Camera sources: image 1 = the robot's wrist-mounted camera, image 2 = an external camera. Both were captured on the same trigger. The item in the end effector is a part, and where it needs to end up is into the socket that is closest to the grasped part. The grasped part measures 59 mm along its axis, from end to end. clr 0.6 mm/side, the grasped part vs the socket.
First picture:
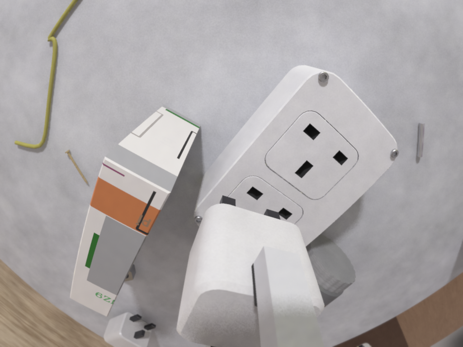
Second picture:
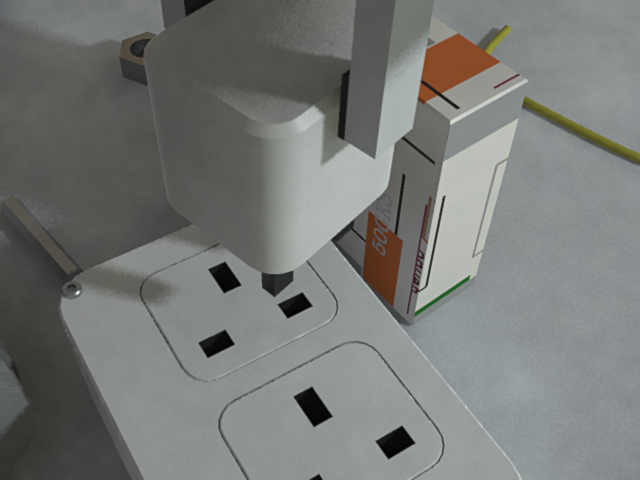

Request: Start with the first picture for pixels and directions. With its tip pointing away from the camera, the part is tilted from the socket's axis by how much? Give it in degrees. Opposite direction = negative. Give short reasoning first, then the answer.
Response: If it were straight, the part would be seen about 38° from end-on
It's seen about 36° from end-on
Its rear end leans 38 - 36 = 2° closer to the camera, so its tip points farther from the camera
So: 2

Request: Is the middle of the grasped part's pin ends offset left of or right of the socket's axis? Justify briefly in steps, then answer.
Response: Tip at (242, 222), socket at (259, 215)
Gap along the axis ≈ 16.3 mm
Pushed straight in, it lands at (241, 203)
Its miss has a component of 16.3 px left
Scale that way ≈ 1.83 px/mm
Offset = 16.3 / 1.83 = 8.9 mm
So: Left

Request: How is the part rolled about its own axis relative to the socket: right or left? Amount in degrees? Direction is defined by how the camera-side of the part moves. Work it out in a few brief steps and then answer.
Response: Across its tip, its midline runs from (214, 214) to (268, 229)
Matched to the socket, that would run from (218, 207) to (264, 235)
So it's rolled about 17° left
So: Left, 17°

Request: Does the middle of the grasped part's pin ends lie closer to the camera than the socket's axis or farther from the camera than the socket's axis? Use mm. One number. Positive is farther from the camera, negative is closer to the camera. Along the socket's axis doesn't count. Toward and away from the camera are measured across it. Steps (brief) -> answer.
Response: The first picture: tip at (242, 222), socket at (259, 215)
The second picture: tip at (279, 236), socket at (238, 297)
Let g be the gap along the axis, d the offset away from the first picture's camera, and s the offset to the right in the first picture
s ≈ -8.9 mm
In the first picture it looks 2.5 mm out along the axis: 0.6 g + 0.8 d + 0.04 s = 2.5
In the second picture it looks 11.4 mm across the axis (right is positive): -0.92 d - 0.4 s = 11.4
Solving: g = 16.1 mm, d = -8.5 mm
So: -8.5

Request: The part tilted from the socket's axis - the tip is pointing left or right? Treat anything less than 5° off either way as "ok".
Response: ok

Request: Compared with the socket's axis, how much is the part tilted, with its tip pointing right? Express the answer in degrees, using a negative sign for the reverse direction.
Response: -1
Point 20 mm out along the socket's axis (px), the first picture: (261, 238)
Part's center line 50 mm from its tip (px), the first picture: (247, 307)
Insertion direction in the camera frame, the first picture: [0.02, -0.46, 0.89]
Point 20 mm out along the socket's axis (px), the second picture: (233, 246)
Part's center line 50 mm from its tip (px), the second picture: (279, 74)
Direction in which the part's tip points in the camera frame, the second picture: [-0.04, 0.63, 0.78]
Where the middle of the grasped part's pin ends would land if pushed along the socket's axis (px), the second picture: (281, 277)

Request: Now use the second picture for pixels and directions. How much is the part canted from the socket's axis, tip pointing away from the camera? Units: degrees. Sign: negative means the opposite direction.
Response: 2

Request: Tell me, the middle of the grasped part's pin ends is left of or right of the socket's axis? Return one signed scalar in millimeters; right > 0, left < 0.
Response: 11.1

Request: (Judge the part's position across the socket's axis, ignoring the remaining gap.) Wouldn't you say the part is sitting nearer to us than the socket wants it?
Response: No

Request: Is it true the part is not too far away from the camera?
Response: No
